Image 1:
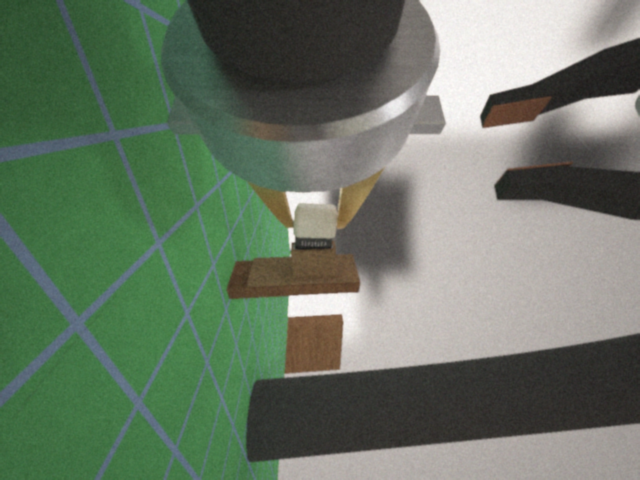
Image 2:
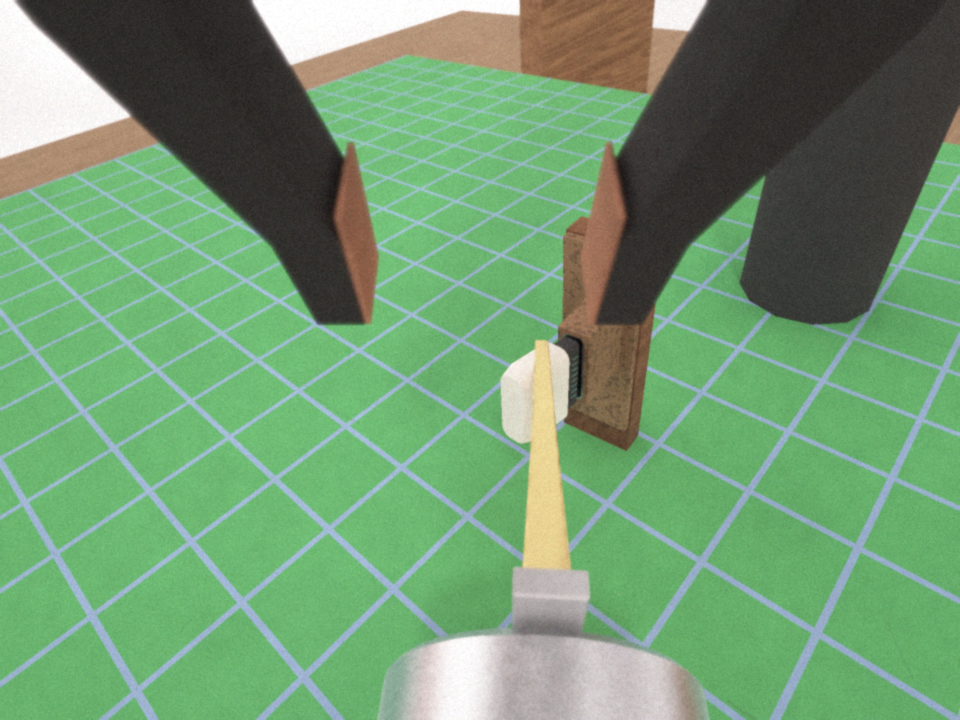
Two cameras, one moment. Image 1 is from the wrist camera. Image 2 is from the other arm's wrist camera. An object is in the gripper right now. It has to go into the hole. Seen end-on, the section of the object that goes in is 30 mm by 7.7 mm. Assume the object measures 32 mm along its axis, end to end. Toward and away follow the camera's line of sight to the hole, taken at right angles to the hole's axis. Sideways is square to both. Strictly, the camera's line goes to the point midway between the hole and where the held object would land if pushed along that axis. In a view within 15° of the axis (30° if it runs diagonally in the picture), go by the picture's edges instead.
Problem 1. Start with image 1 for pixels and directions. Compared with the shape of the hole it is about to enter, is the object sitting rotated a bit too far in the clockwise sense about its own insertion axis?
No

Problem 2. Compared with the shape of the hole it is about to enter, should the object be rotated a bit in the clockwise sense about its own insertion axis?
Yes

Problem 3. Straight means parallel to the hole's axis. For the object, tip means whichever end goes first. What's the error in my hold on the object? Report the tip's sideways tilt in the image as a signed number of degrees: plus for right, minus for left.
-5°

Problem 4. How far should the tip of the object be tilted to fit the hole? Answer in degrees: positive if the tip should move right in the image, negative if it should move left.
+5°

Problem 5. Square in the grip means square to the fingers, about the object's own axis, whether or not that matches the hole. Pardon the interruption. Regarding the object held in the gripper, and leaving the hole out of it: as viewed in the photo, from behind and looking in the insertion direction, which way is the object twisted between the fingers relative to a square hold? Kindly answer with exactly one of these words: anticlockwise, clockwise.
anticlockwise

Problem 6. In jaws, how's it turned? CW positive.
-8°

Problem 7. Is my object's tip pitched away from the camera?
No.

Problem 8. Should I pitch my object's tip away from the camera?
Yes.
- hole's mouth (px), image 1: (313, 246)
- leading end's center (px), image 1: (313, 244)
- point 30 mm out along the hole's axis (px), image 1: (312, 213)
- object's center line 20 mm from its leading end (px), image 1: (315, 221)
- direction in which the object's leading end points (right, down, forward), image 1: [-0.10, 0.89, 0.44]
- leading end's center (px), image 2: (570, 370)
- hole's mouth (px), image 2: (572, 367)
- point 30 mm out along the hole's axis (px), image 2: (530, 414)
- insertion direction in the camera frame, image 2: [0.60, -0.56, 0.57]
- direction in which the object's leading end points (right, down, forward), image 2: [0.72, -0.43, 0.55]
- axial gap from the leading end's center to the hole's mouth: 2.1 mm
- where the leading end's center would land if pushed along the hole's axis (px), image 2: (573, 367)
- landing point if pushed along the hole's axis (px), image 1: (313, 246)
